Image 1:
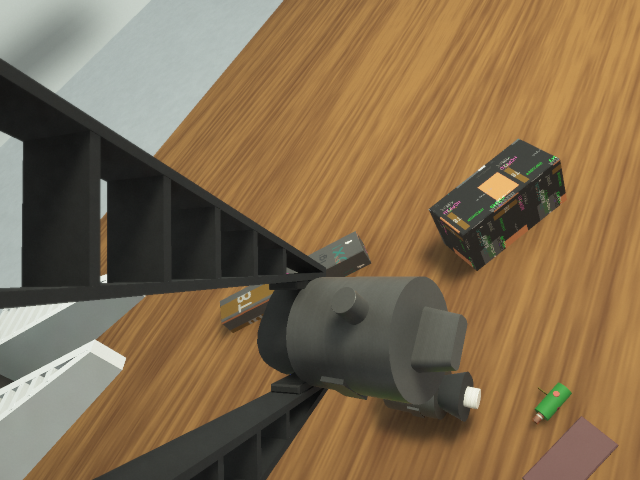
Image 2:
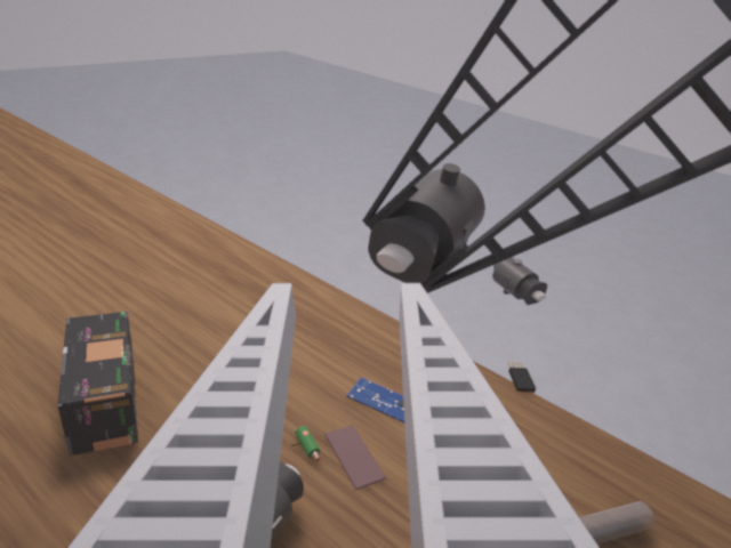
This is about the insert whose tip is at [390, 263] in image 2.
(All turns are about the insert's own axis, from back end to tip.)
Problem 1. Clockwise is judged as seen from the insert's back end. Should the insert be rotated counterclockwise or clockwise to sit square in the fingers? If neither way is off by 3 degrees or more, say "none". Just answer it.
counterclockwise
